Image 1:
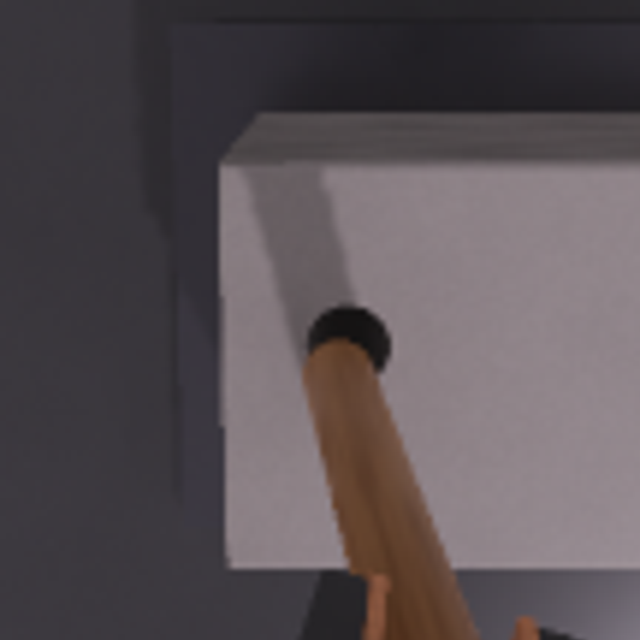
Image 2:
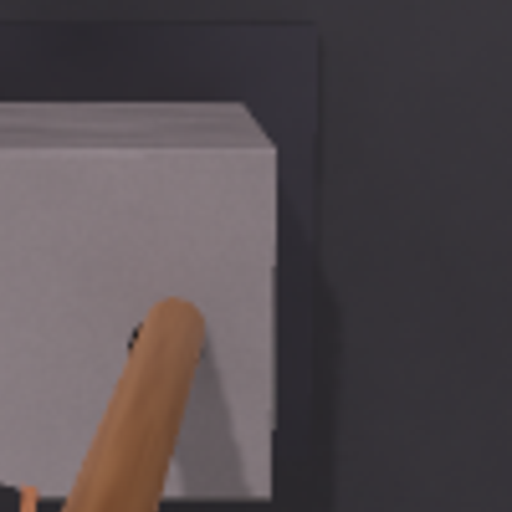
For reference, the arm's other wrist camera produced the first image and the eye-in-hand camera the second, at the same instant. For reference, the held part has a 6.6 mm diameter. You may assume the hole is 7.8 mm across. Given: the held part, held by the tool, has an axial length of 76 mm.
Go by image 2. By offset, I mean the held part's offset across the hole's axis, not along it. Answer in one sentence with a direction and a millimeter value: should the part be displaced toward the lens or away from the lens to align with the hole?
It should be displaced 2.4 mm away from the lens.

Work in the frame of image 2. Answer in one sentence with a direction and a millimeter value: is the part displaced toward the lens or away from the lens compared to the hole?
It is displaced 2.4 mm toward the lens.

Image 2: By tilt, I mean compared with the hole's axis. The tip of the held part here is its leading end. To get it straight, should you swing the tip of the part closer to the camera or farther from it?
closer

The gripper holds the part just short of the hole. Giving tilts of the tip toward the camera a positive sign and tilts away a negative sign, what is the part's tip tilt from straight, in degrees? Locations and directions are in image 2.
-3°

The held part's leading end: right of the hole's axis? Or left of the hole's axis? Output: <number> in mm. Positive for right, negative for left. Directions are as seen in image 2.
+1.5
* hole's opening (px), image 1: x=348, y=346
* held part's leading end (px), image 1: x=337, y=375
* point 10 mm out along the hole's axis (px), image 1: x=343, y=374
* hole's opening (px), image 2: x=164, y=350
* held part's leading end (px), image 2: x=174, y=328
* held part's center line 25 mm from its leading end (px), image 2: x=151, y=395
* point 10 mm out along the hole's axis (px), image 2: x=169, y=378
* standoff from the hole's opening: 0.6 mm
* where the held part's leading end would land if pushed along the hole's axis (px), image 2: x=174, y=326
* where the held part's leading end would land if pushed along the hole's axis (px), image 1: x=338, y=374

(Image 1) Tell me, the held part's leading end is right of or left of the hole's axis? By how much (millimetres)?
1.0 mm left
